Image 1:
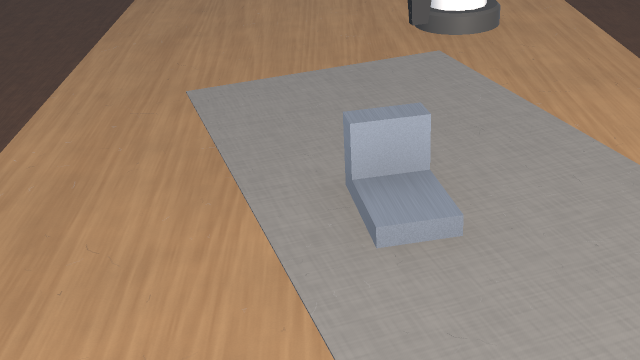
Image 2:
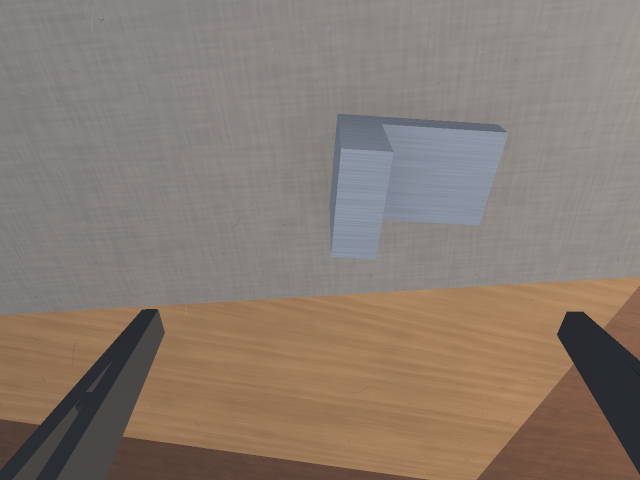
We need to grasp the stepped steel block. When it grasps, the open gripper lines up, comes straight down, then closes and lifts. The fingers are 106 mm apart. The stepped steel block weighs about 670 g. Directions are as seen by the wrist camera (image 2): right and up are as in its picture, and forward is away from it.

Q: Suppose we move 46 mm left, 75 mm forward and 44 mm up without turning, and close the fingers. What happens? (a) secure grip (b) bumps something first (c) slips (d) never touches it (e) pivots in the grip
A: b

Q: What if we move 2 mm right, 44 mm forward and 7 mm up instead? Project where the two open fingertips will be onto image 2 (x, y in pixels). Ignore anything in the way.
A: [212, 278] and [495, 280]
